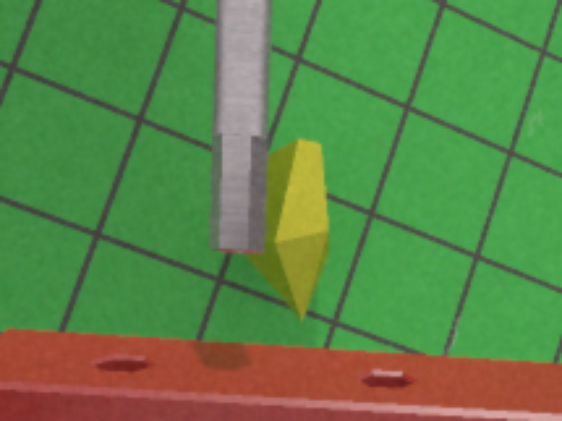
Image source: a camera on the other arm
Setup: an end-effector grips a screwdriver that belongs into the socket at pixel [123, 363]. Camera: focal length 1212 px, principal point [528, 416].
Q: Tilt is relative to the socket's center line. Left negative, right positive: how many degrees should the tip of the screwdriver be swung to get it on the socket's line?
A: 2°

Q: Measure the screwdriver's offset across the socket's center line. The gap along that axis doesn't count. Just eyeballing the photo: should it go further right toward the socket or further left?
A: It should go further left.

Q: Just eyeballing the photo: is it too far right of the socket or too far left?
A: It's too far right.

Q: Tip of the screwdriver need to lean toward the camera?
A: No
